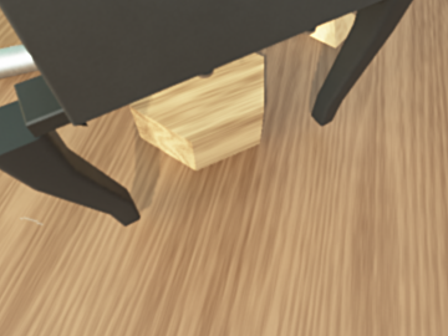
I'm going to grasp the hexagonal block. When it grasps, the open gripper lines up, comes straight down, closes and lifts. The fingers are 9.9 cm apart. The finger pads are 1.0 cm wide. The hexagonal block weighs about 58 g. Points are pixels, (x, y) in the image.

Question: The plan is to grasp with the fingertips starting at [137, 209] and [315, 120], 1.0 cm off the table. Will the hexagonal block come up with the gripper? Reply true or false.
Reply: false
